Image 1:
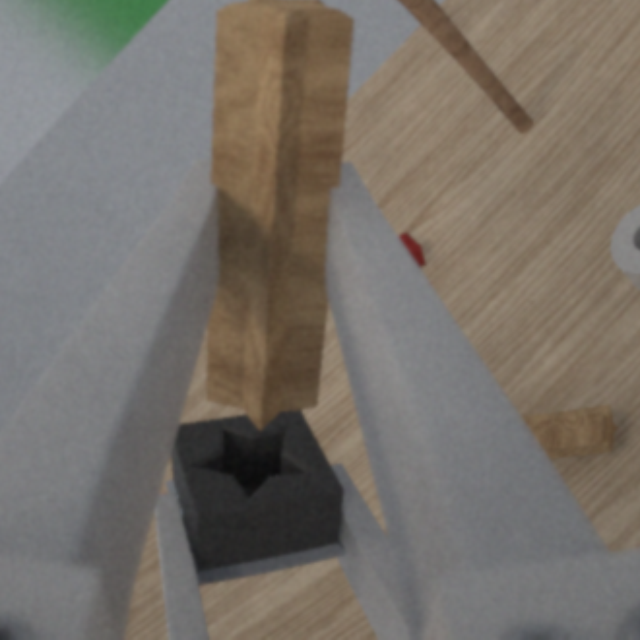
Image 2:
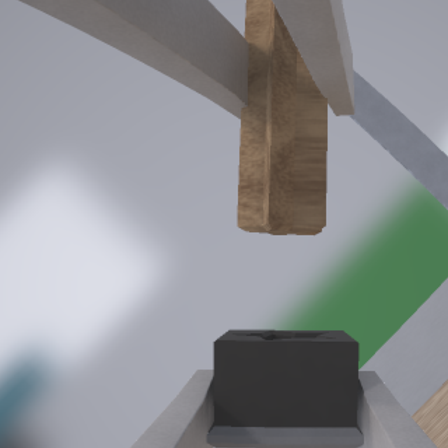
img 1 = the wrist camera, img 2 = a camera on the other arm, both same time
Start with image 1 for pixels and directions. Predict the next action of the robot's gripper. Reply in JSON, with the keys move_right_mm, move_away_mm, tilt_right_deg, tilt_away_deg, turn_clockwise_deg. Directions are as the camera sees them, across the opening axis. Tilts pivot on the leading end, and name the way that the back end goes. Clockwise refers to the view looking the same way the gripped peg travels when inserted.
{"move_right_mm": -1.8, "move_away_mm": 7.8, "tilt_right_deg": -1, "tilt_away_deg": 0, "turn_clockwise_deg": 0}
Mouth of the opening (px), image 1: x=252, y=456
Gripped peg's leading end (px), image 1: x=262, y=398
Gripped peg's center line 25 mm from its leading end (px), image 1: x=268, y=290
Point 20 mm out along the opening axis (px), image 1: x=253, y=387
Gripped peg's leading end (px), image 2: x=284, y=232
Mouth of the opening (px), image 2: x=286, y=335
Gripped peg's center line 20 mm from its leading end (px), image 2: x=287, y=146
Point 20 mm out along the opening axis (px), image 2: x=286, y=251
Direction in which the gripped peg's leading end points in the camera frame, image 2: [-0.03, 1.00, 0.05]
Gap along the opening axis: 23.7 mm
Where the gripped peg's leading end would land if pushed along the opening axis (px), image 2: x=284, y=338
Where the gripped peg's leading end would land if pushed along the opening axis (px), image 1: x=260, y=481
